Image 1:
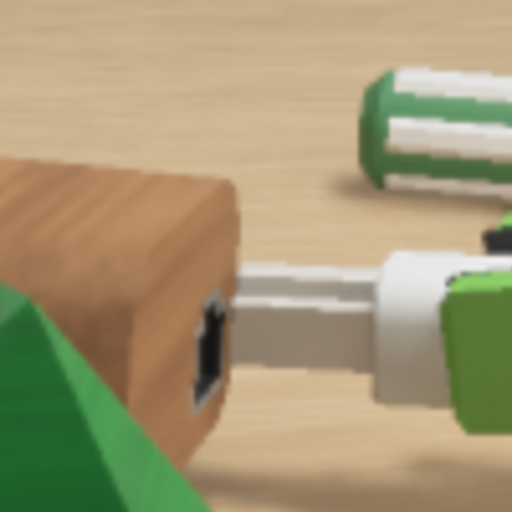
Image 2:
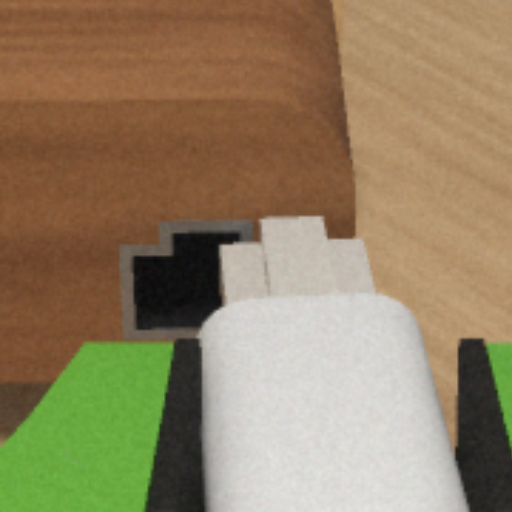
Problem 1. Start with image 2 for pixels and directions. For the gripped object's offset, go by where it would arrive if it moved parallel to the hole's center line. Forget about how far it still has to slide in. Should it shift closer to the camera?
No
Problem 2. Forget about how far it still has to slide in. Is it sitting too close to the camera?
Yes
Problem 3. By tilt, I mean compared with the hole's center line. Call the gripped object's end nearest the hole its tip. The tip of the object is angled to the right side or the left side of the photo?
It is angled to the left side.
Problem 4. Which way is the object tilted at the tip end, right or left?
Left
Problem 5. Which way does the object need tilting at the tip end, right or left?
Right
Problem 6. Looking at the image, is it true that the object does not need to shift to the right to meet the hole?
Yes
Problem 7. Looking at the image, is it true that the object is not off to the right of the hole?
No
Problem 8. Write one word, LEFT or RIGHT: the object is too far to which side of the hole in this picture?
RIGHT
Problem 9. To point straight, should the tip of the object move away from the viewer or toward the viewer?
toward
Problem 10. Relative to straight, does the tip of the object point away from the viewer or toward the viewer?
away
